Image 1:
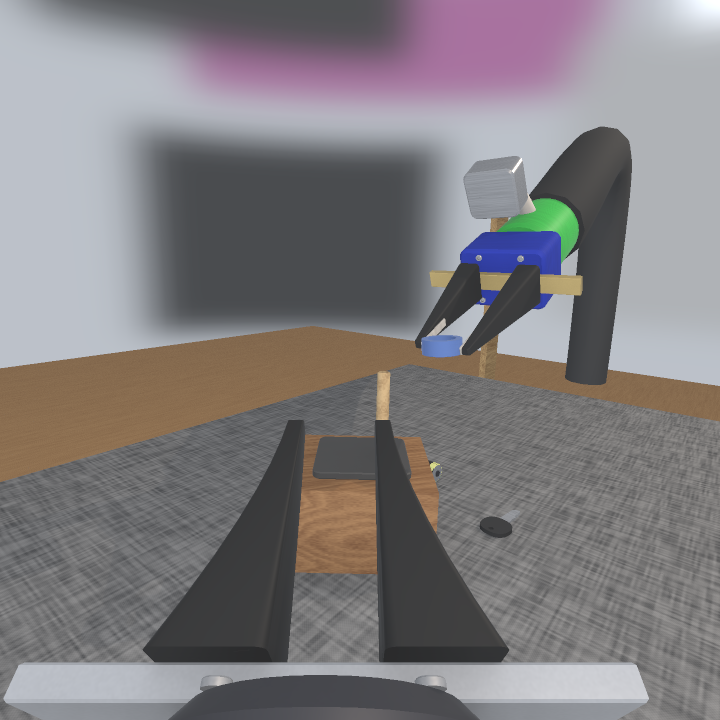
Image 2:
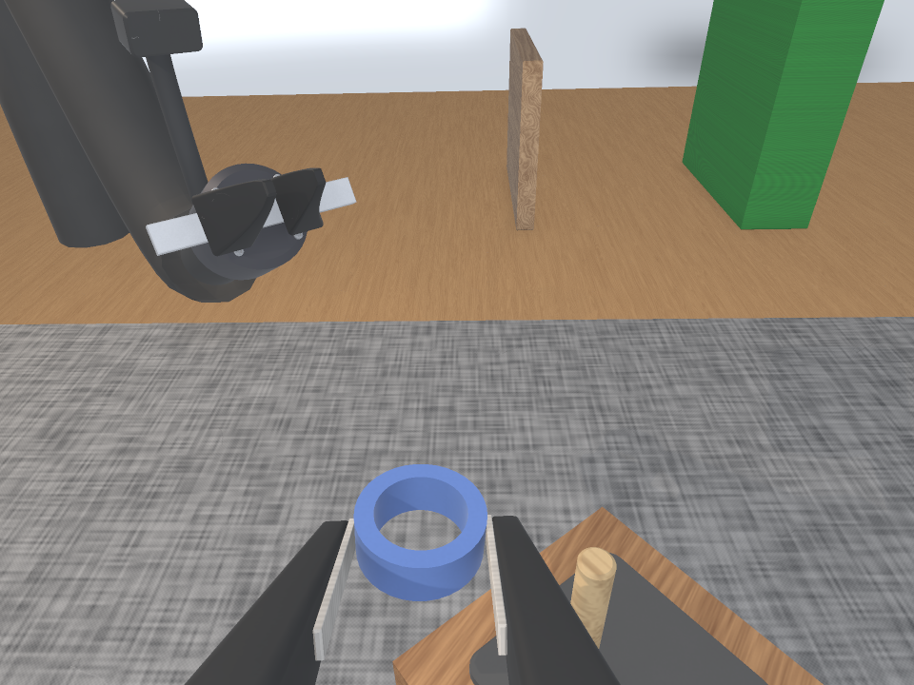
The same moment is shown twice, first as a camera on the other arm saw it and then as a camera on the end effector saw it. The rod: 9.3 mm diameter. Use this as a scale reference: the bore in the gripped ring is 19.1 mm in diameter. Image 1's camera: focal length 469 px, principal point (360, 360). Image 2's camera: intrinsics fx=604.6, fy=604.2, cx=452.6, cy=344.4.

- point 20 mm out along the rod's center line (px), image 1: (384, 344)
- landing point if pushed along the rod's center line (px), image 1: (440, 379)
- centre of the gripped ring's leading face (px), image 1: (442, 353)

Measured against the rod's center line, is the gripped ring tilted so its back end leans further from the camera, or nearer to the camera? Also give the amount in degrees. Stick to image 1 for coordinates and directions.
0°
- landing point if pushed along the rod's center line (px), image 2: (424, 594)
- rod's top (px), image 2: (597, 560)
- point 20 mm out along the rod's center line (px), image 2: (607, 505)

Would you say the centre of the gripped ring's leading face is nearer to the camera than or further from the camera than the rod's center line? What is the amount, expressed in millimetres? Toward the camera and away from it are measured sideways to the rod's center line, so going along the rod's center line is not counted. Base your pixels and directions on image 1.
nearer, 14 mm

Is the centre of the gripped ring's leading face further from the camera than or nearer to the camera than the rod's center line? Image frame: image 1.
nearer
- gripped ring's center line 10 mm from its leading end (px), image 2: (421, 512)
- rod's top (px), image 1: (383, 372)
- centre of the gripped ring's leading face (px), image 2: (420, 544)

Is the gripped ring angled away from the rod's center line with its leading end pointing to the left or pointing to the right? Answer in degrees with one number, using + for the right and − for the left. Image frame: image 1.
5

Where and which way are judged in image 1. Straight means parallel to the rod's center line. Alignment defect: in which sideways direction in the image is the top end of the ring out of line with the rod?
Left
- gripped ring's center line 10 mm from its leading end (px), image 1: (441, 338)
